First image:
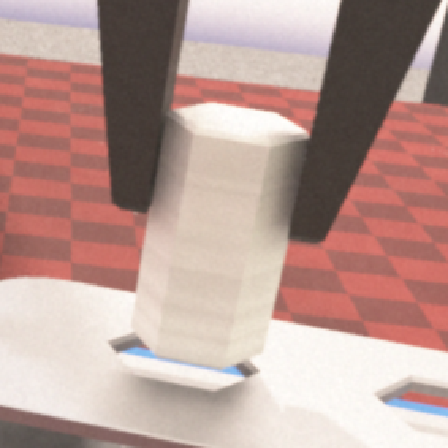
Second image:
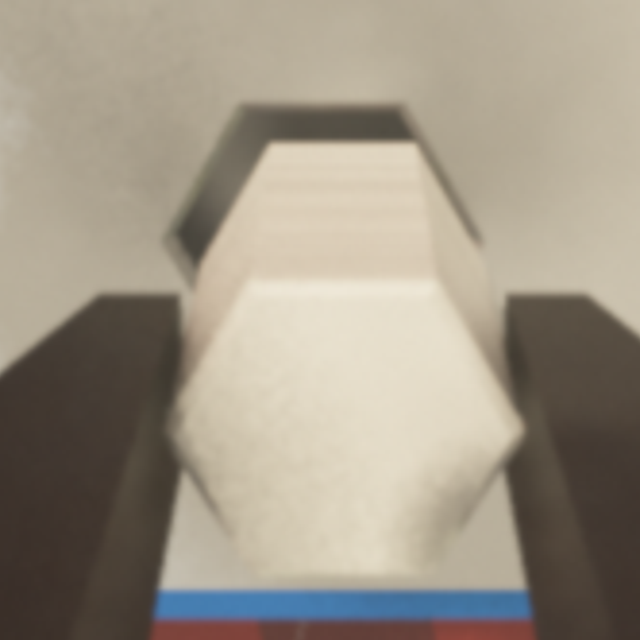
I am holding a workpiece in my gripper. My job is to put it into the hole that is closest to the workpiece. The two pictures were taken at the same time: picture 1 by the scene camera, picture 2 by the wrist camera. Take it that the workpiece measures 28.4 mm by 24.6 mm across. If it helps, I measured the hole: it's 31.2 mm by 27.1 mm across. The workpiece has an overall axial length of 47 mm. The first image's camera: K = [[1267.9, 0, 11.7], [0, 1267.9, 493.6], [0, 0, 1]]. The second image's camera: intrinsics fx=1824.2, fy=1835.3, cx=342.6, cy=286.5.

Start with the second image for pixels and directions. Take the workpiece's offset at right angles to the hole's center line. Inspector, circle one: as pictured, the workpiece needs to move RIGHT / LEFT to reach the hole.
Left
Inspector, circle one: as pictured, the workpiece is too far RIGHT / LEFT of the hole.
Right
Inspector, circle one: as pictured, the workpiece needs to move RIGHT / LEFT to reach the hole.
Left
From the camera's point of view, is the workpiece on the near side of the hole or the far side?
The far side.
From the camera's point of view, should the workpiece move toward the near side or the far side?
Toward the near side.
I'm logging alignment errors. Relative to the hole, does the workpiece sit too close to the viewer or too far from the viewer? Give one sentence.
It sits too far from the viewer.
